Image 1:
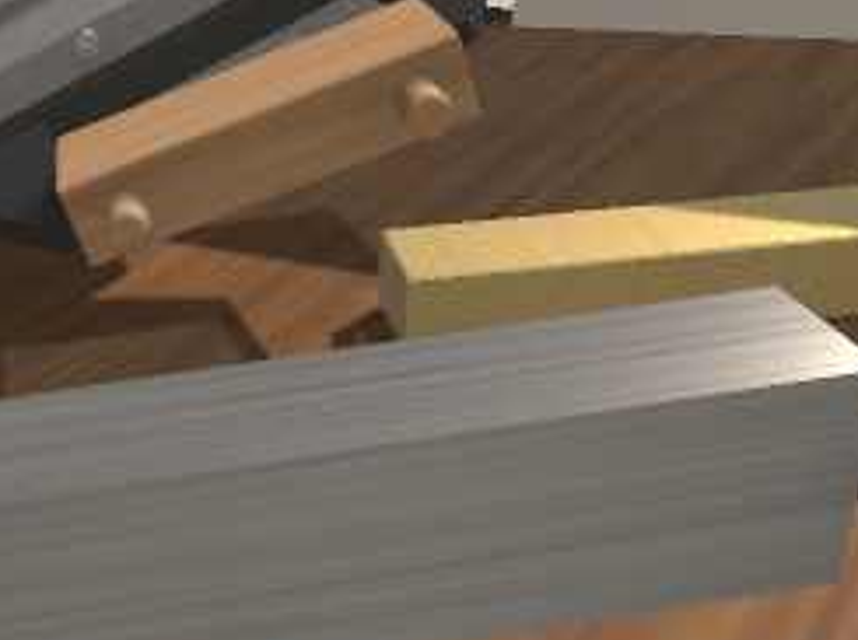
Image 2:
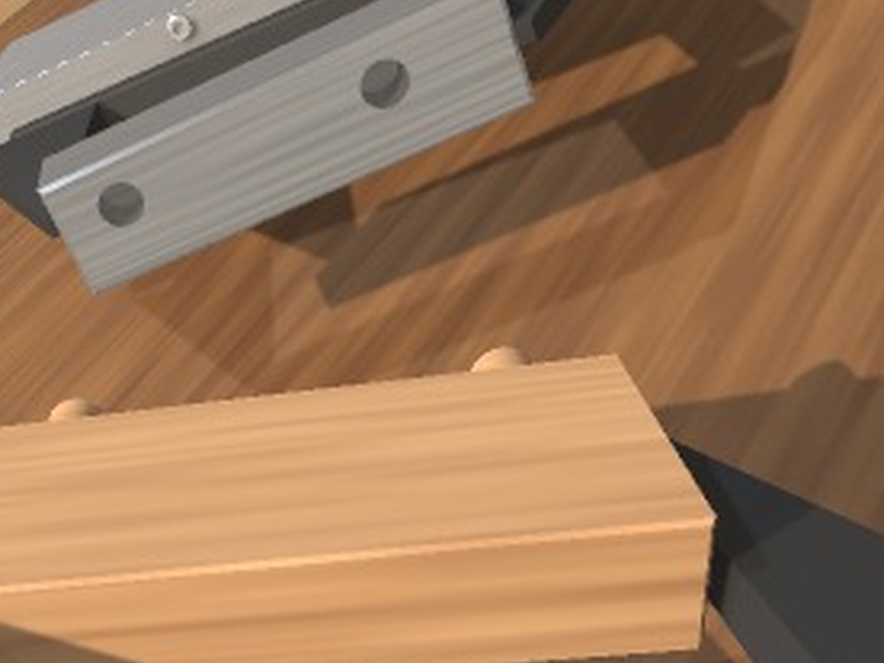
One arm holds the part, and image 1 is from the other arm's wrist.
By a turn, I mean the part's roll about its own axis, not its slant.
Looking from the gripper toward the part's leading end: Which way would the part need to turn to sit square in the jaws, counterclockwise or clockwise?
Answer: clockwise
